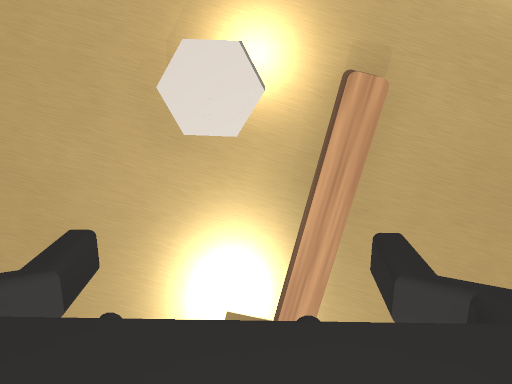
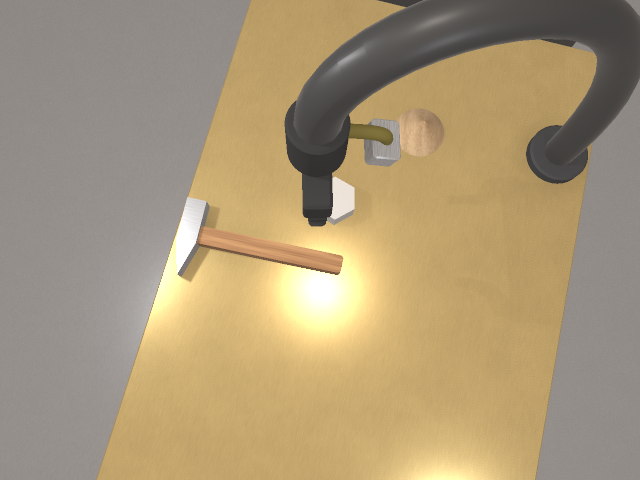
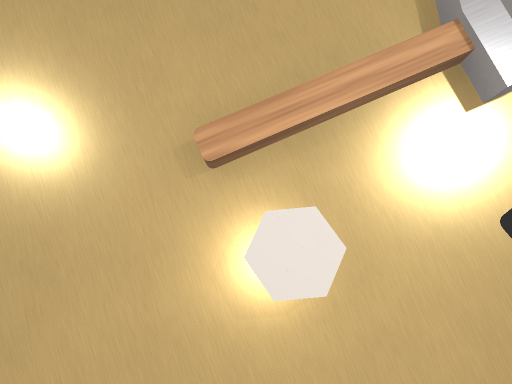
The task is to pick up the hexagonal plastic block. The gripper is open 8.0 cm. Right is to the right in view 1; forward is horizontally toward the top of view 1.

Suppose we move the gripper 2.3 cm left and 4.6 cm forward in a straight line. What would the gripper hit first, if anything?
Nothing
